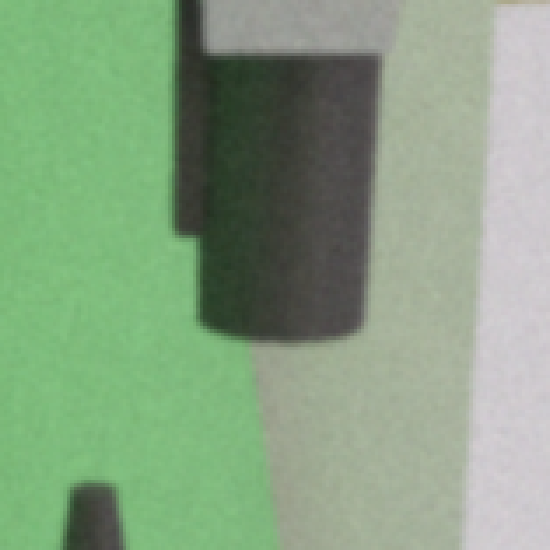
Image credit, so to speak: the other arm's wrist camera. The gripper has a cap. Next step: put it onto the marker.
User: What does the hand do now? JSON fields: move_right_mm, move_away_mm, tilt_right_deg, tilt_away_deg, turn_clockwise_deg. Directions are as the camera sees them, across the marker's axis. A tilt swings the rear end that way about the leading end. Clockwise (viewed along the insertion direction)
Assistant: {"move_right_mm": -15.4, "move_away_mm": -24.7, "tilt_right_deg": 0, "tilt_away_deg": 2, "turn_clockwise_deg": 0}
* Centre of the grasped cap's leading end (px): (280, 323)
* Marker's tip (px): (93, 489)
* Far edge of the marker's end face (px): (94, 481)
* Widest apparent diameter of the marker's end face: 48 px
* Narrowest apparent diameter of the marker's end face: 15 px
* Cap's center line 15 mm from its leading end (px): (287, 154)
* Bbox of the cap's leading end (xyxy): [195, 303, 365, 345]
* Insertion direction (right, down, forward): [0.00, 0.95, 0.32]
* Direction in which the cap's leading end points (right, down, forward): [0.00, 0.93, 0.36]
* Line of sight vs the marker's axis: 71 deg
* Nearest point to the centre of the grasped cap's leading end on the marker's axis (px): (92, 389)
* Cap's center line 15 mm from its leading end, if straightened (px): (286, 154)
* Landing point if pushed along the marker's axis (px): (277, 407)
